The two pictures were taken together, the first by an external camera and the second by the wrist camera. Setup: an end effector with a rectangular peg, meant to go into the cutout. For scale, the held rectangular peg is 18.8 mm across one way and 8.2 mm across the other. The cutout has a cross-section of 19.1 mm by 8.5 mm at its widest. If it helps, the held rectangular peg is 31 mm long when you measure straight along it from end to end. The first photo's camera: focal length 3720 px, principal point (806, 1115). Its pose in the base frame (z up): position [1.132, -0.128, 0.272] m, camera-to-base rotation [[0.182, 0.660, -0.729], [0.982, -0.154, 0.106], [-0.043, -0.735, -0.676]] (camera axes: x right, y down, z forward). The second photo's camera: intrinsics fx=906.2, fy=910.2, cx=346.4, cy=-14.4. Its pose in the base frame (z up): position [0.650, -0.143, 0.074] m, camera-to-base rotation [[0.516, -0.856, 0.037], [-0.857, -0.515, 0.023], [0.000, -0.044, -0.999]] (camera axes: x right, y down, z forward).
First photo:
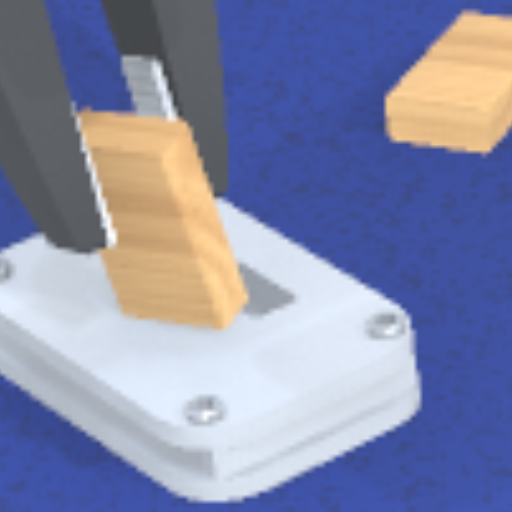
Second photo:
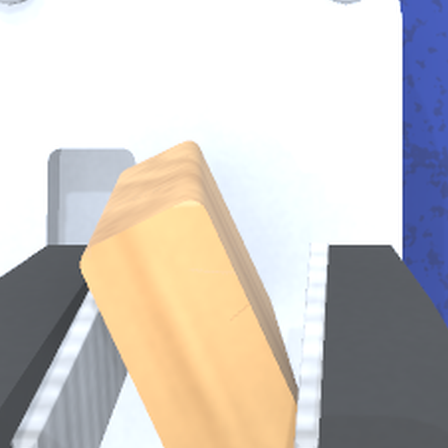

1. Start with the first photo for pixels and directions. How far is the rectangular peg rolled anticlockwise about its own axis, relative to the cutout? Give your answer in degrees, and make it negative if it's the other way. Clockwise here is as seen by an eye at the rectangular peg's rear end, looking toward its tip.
25
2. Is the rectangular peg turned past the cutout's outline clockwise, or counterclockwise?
counterclockwise
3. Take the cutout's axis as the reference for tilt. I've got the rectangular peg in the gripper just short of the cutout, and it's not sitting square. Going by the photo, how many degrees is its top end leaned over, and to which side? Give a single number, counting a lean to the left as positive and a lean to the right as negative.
8°
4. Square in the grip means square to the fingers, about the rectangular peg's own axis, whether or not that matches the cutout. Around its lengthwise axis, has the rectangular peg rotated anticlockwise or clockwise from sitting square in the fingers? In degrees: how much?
25° anticlockwise
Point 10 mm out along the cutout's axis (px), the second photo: (57, 275)
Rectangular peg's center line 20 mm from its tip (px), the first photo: (145, 196)
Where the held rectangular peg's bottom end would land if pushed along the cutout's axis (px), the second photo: (198, 240)
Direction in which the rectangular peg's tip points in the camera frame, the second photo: [-0.17, 0.05, 0.98]
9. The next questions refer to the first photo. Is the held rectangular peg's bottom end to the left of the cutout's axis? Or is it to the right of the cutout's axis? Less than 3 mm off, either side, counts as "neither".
Left
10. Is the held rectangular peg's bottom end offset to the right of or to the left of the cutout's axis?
Left
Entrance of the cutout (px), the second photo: (90, 247)
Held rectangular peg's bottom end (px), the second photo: (196, 244)
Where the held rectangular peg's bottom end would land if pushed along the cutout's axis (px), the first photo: (186, 313)
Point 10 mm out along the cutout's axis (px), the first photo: (231, 227)
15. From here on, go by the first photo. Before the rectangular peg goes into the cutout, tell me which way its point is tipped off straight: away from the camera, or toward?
Away
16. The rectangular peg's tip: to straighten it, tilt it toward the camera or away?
Toward, by 5°.
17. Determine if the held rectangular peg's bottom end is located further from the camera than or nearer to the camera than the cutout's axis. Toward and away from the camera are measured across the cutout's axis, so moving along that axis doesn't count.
Nearer
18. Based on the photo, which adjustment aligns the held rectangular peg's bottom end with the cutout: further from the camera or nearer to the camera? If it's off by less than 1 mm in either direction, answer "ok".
Further
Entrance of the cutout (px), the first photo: (240, 286)
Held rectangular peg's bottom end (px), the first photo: (185, 305)
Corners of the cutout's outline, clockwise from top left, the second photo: (48, 148), (135, 148), (133, 347), (45, 347)
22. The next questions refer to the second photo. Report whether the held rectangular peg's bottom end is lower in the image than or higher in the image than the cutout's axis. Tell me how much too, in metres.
0.001 m higher
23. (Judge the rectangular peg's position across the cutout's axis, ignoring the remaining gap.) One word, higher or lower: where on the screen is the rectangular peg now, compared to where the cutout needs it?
higher
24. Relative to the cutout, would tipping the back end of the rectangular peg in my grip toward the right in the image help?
No
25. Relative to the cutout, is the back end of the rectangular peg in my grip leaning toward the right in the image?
Yes
